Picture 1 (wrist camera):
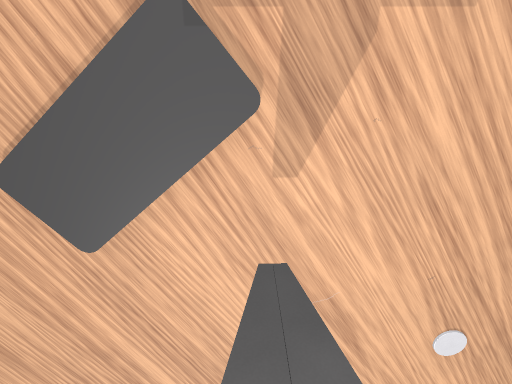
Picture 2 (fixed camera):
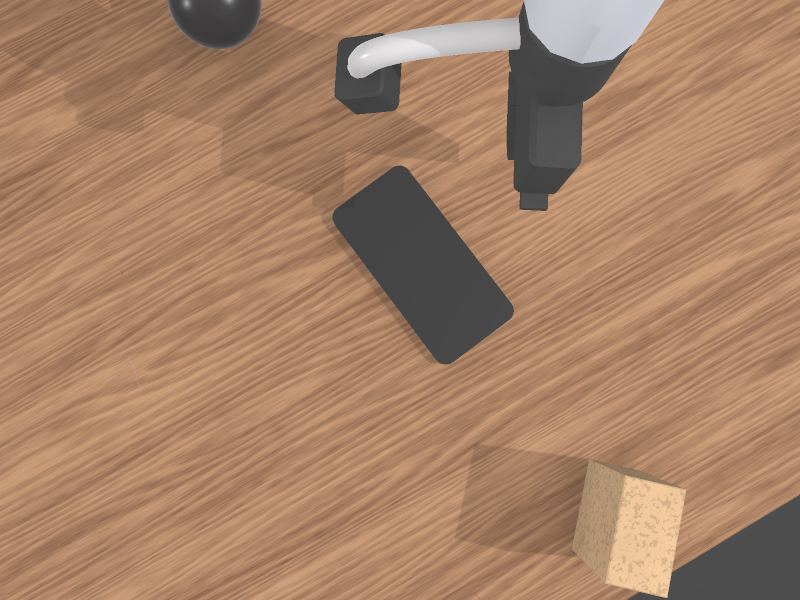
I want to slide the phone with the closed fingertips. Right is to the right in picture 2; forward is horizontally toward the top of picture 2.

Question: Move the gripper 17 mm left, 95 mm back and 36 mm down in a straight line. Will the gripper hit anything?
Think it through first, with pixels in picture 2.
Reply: Path of the gripper's tip: (514, 150) to (486, 290)
Height above the table: 39 mm to 3 mm
After 88 mm, a finger hits the phone at (486, 271).
Answer: Yes.
